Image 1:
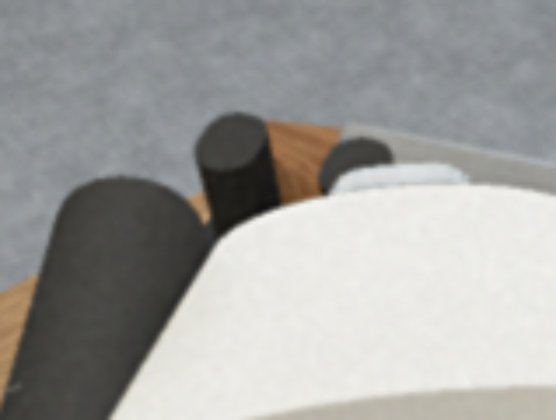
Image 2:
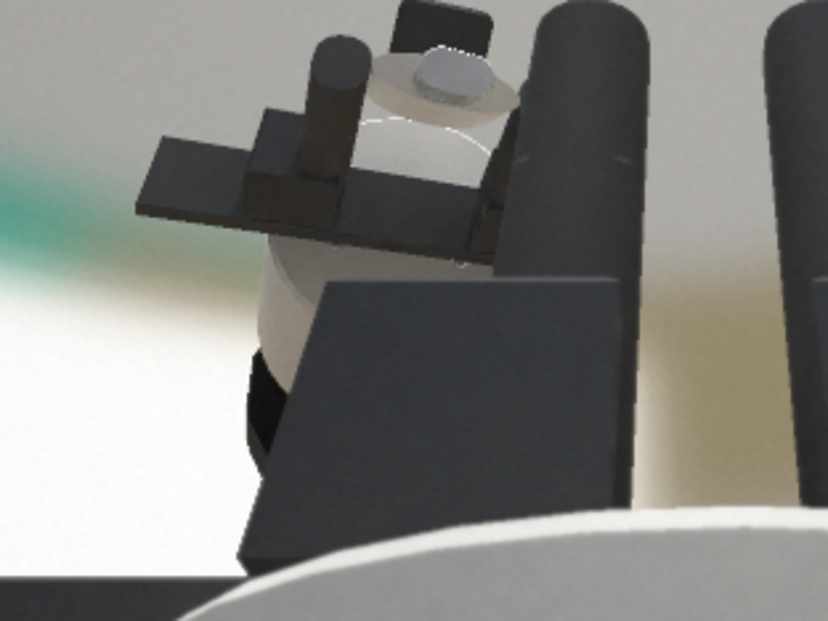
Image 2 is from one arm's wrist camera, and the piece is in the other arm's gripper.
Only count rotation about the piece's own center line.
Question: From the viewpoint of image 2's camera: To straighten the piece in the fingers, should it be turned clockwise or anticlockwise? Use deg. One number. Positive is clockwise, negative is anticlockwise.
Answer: -4
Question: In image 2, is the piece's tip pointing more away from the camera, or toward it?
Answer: toward
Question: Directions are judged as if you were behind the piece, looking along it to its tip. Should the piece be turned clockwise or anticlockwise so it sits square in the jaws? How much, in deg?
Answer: clockwise, 4°
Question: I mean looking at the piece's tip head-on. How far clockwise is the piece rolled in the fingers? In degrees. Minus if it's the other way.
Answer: 4
